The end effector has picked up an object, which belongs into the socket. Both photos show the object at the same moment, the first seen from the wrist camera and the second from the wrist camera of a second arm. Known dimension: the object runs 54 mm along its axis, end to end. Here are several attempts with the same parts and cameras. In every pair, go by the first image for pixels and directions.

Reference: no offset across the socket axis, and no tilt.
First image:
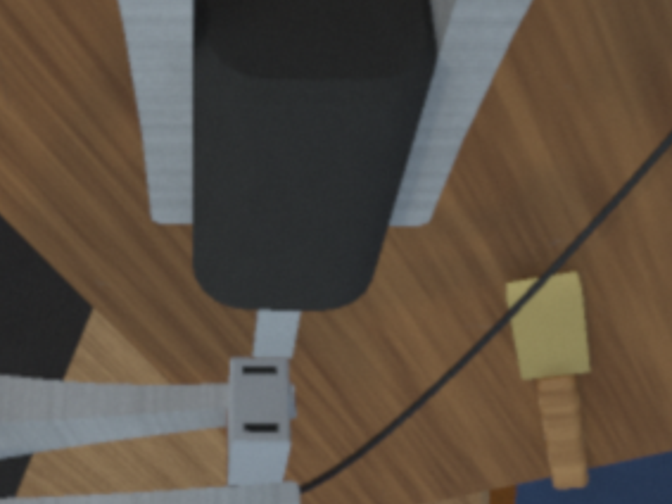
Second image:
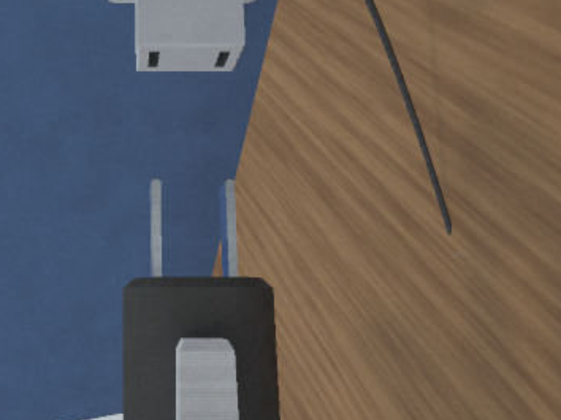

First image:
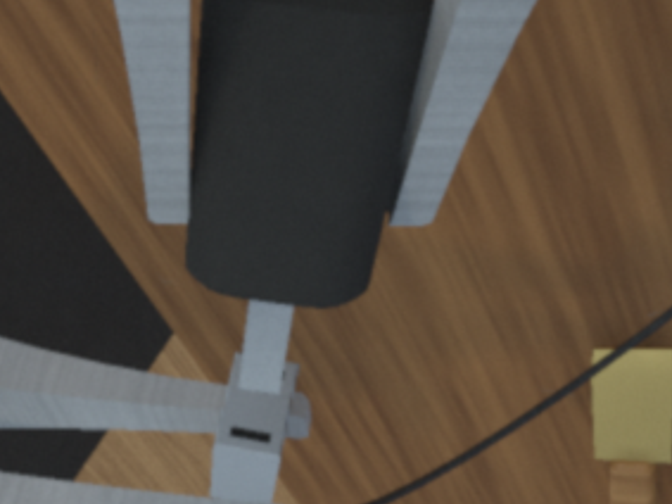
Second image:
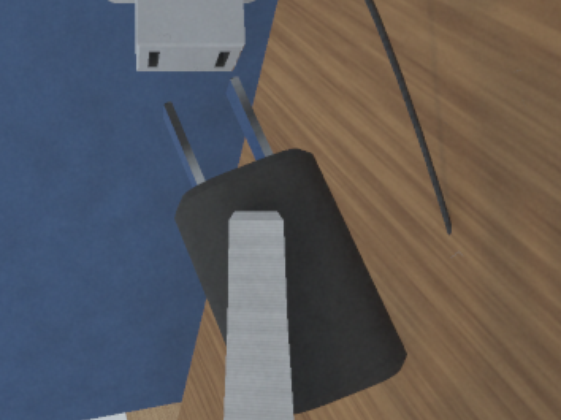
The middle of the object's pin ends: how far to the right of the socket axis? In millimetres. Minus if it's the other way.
0.1
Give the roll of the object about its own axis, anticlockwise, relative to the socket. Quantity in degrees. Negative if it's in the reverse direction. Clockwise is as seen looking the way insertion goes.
2
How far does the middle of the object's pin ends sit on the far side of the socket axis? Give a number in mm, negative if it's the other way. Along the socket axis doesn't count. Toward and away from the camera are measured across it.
1.8

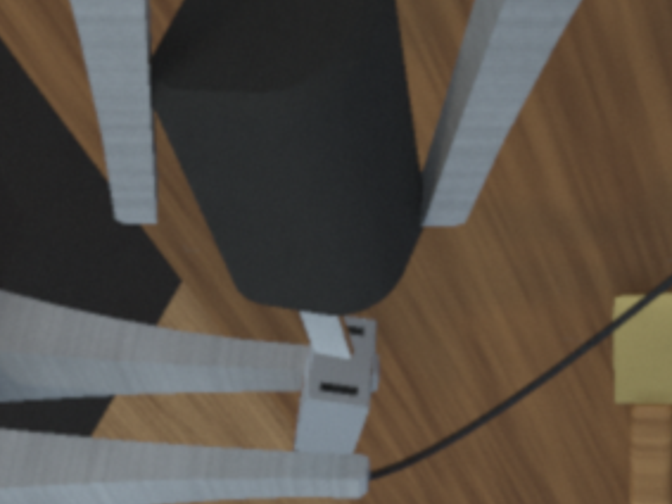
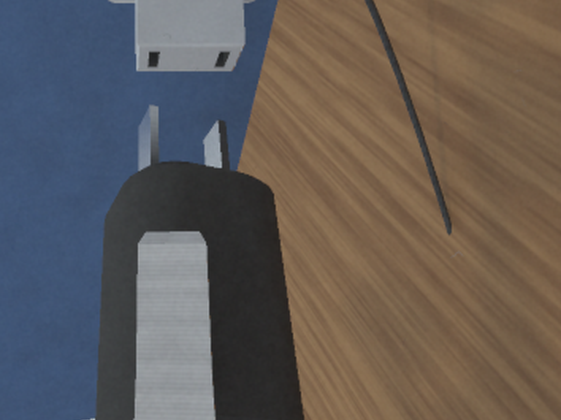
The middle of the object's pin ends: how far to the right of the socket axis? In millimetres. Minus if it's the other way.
-0.6
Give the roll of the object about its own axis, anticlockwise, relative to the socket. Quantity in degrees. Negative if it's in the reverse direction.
-16
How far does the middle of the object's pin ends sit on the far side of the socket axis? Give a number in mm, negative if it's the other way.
-1.5

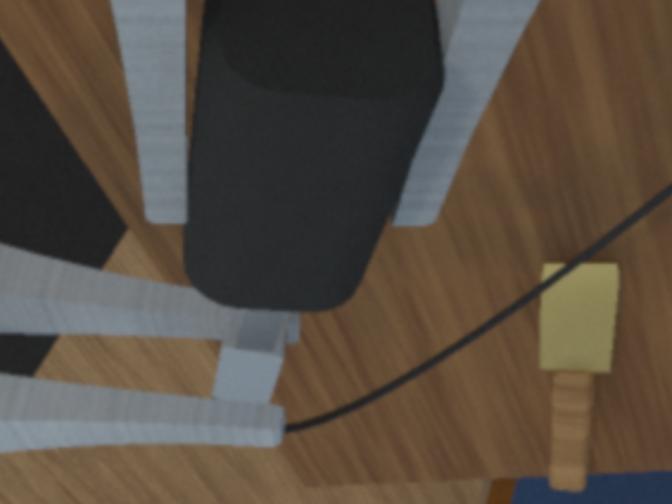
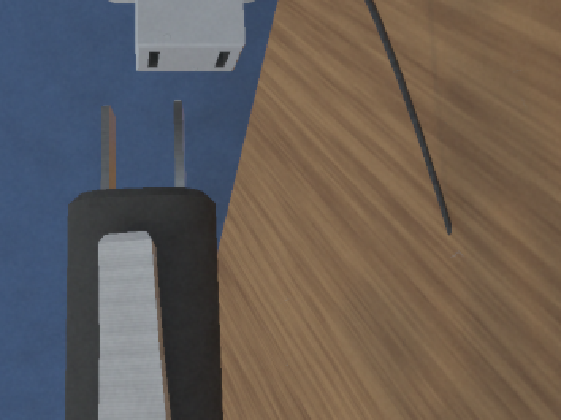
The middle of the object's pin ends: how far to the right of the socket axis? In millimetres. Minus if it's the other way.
-0.9
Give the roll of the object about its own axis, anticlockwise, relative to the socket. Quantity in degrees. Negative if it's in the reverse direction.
9
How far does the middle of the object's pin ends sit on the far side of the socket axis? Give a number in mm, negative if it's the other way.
-8.4
